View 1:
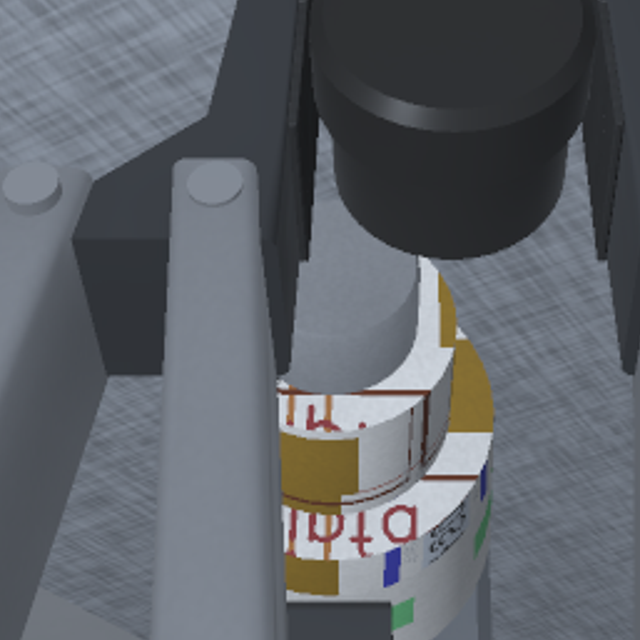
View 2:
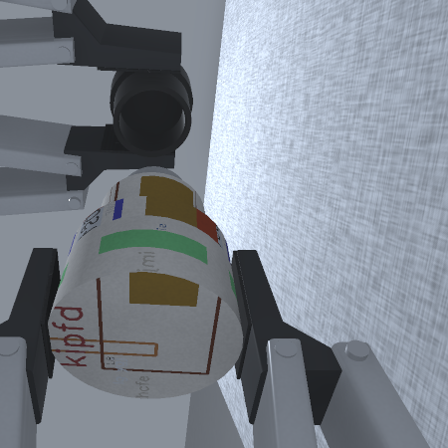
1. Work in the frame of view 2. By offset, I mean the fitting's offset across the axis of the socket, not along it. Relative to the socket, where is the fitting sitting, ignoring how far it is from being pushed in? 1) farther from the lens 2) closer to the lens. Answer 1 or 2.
1
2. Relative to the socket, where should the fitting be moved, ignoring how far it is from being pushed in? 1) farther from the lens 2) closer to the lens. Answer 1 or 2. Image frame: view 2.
2
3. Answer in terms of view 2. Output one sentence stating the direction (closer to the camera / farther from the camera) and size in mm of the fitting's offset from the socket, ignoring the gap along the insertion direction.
The fitting is 13.7 mm farther from the camera.
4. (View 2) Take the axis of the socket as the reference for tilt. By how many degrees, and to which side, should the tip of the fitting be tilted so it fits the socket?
4° to the left
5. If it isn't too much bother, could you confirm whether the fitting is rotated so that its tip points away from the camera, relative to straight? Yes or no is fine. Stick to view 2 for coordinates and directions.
No
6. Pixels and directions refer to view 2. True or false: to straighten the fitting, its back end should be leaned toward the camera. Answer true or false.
true
